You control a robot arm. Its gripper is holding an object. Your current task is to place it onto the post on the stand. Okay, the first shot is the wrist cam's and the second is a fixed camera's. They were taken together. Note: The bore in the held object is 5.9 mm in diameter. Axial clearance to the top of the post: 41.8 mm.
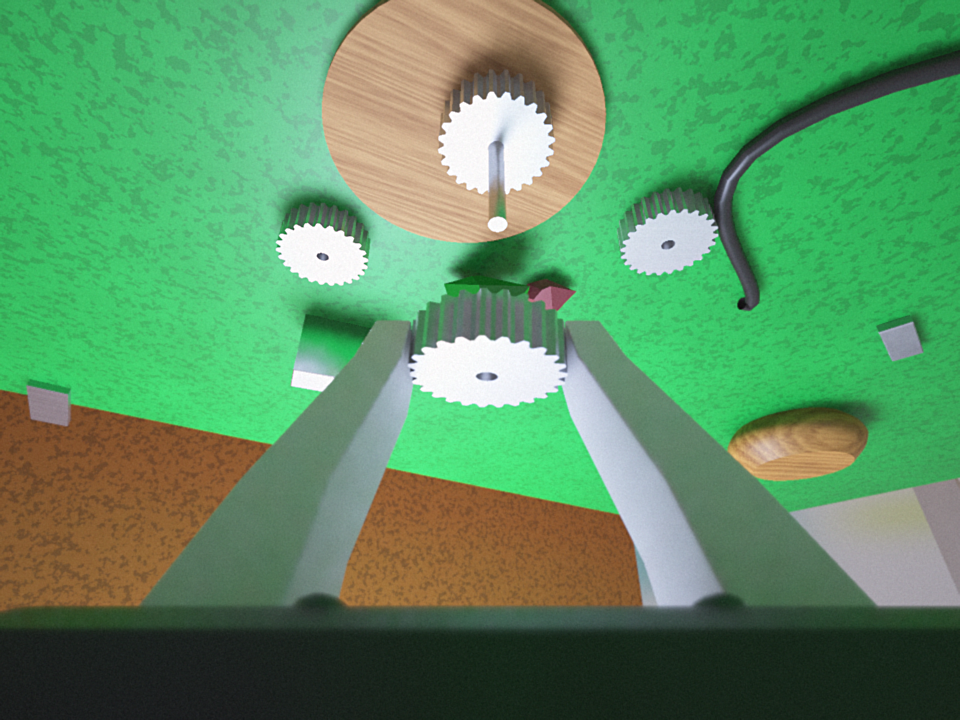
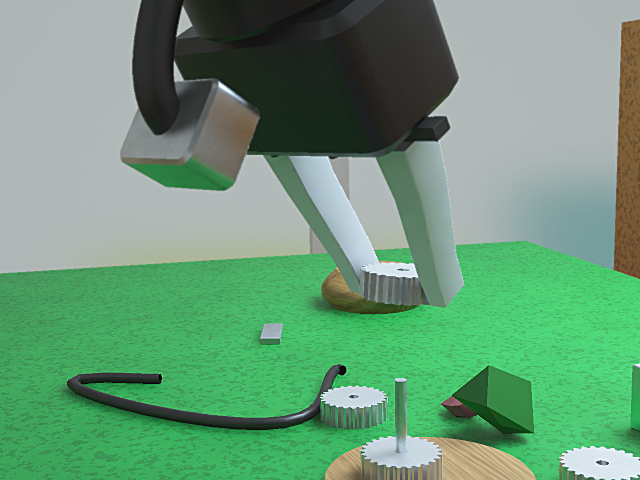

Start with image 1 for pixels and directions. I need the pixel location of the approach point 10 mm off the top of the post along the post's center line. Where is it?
(498, 248)
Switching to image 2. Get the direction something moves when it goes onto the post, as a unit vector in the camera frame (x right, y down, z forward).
[0.02, 0.99, 0.16]
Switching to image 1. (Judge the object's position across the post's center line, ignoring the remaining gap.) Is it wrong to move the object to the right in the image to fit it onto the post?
No
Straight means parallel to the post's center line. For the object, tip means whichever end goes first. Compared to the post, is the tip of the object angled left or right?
Right.
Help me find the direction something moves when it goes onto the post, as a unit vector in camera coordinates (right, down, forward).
[0.01, -0.87, 0.50]
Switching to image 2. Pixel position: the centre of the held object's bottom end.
(401, 296)
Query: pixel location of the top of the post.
(400, 379)
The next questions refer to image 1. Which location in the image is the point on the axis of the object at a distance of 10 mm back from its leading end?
(487, 367)
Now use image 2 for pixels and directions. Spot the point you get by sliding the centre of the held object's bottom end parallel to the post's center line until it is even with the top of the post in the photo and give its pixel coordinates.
(402, 382)
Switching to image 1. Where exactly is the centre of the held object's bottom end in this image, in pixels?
(488, 332)
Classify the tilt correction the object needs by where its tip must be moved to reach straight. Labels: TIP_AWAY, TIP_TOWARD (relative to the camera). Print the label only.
TIP_AWAY
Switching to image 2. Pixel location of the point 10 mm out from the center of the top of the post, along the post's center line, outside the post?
(400, 359)
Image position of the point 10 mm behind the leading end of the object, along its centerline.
(402, 275)
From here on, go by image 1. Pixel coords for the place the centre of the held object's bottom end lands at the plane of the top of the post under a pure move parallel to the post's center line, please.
(487, 217)
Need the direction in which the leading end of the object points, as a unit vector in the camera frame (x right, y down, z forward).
[0.04, -0.89, 0.45]
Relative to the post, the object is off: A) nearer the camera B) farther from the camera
A
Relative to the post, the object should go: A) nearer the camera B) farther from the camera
B
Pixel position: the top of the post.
(497, 224)
